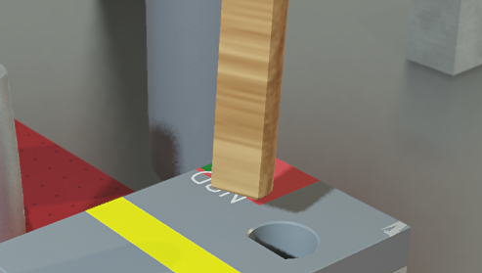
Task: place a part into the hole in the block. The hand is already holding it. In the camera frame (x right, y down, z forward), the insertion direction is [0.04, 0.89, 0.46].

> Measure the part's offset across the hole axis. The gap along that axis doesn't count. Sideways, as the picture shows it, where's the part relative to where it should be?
Too far left
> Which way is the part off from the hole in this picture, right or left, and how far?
Left, 8.8 mm
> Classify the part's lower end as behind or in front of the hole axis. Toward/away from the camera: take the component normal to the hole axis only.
Behind
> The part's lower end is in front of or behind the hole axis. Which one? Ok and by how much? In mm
2.7 mm behind
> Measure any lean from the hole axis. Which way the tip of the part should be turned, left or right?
It should be turned to the right.
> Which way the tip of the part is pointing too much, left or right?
It points too much to the left.
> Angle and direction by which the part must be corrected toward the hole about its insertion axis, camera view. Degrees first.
24° clockwise
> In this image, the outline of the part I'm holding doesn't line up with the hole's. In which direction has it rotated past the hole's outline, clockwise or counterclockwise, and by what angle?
Counterclockwise, 24°.
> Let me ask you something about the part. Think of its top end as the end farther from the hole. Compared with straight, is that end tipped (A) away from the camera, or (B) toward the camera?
A
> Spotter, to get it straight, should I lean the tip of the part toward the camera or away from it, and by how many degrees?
Away from the camera, 3°
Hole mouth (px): (282, 239)
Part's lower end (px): (241, 189)
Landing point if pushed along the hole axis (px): (240, 231)
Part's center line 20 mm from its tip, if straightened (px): (243, 102)
